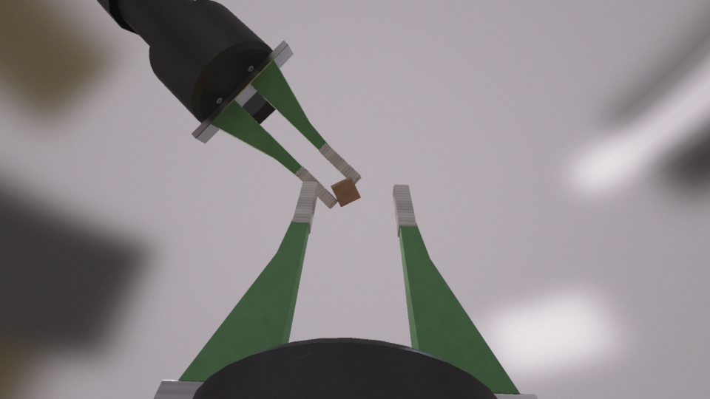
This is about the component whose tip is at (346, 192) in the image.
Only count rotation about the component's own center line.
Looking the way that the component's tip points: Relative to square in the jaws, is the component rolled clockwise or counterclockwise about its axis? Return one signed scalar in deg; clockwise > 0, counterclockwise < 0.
-20

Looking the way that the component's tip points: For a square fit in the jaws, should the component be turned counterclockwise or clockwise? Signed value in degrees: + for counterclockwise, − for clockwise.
-20
